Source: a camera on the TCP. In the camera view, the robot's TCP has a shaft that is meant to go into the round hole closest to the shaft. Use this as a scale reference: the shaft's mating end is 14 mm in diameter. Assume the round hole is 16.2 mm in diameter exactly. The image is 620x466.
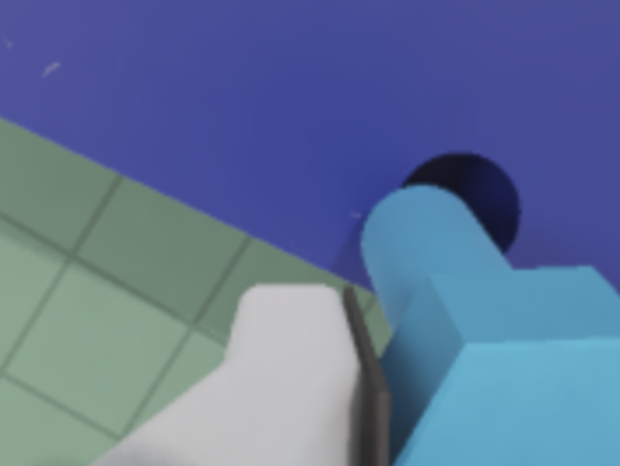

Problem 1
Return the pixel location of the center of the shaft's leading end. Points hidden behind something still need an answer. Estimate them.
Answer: (417, 239)
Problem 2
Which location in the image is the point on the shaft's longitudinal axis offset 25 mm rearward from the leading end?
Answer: (448, 295)
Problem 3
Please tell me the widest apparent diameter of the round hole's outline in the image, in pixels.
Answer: 132
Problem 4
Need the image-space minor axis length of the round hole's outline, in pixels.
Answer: 124
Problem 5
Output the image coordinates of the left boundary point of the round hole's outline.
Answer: (391, 217)
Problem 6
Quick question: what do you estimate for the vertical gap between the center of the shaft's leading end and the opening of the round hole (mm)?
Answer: 3.4
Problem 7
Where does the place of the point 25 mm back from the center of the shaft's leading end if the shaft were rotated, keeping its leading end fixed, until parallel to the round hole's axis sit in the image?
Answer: (462, 294)
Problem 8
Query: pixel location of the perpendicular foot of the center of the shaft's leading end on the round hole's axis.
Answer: (462, 222)
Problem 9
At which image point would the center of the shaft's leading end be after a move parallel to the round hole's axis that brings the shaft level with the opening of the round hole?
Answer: (412, 232)
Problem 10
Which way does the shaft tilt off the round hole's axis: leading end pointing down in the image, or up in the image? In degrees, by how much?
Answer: 0.1 degrees up
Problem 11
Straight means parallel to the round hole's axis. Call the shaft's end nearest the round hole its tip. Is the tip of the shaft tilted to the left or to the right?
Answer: The tip is tilted to the right.
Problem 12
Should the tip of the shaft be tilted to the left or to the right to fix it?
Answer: The tip should be tilted to the left.
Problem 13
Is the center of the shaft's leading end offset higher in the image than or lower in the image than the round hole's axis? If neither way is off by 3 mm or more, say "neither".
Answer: neither
